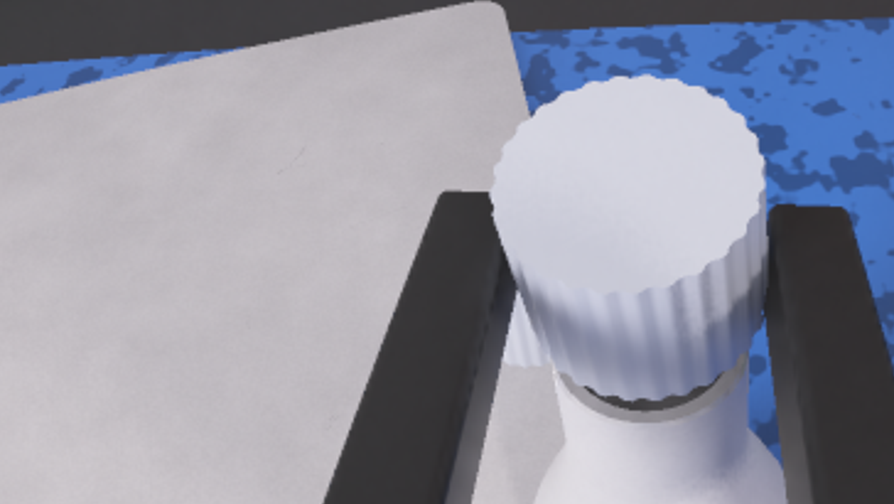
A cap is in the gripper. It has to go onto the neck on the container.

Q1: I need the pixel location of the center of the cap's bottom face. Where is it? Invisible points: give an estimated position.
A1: (648, 294)
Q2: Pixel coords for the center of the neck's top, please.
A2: (649, 344)
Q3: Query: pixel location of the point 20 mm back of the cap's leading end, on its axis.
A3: (629, 193)
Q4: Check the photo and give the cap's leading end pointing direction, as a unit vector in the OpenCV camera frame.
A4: [0.13, 0.63, 0.76]
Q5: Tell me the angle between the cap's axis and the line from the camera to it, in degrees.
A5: 33°
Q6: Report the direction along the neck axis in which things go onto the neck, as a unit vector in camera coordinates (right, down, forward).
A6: [0.08, 0.74, 0.67]
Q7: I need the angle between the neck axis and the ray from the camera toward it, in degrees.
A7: 38°
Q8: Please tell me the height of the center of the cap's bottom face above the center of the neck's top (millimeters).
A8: 4.6 mm
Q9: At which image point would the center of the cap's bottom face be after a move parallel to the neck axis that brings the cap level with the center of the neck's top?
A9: (649, 318)
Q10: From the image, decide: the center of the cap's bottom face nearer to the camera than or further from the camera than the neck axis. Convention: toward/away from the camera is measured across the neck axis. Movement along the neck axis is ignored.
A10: Further
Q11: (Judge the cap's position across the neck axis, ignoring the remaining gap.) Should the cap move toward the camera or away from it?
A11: toward
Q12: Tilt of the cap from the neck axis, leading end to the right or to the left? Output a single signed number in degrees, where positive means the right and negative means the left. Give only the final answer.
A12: 3
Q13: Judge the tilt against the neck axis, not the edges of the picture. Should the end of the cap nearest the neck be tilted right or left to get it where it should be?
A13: left
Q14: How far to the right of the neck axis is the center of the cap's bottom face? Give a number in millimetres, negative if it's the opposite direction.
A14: 0.3
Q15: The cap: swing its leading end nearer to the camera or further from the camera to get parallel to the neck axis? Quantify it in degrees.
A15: Nearer, 8°
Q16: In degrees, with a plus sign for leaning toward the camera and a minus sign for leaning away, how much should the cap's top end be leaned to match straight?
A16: -8°
